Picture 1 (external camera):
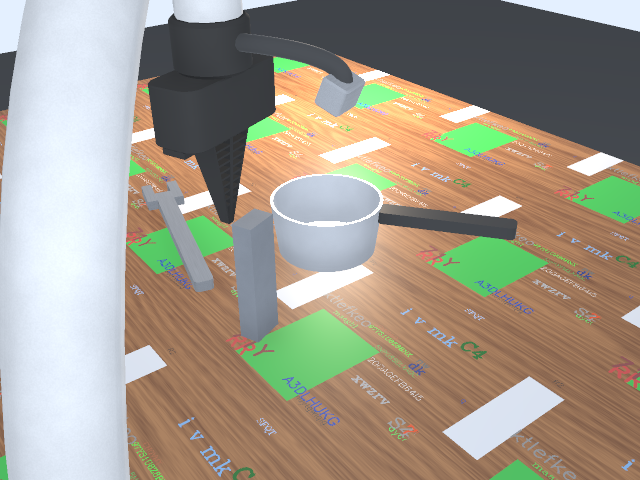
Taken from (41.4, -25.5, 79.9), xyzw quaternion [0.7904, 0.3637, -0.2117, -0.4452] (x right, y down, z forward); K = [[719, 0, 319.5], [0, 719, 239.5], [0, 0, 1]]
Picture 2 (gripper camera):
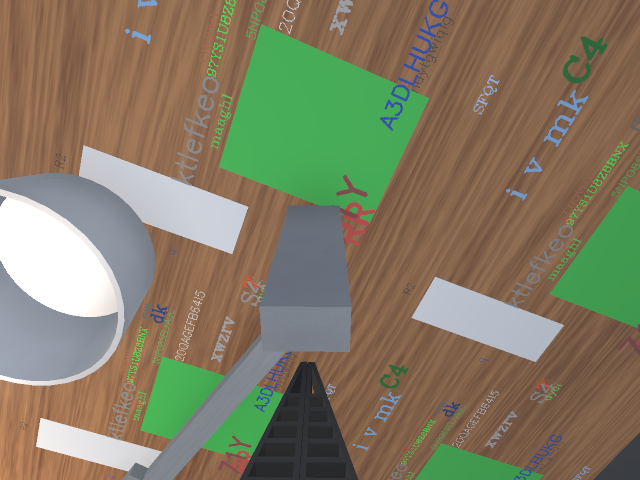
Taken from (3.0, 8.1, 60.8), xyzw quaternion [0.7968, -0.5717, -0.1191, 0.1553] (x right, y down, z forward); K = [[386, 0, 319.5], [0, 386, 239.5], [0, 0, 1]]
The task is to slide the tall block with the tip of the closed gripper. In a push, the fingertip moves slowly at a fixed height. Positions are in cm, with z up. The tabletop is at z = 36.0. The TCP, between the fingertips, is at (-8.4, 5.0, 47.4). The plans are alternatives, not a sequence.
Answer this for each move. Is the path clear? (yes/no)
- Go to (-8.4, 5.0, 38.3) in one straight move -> no
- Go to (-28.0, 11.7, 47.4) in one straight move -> yes
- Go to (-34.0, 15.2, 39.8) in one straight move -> yes
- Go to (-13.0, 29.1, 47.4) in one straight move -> yes
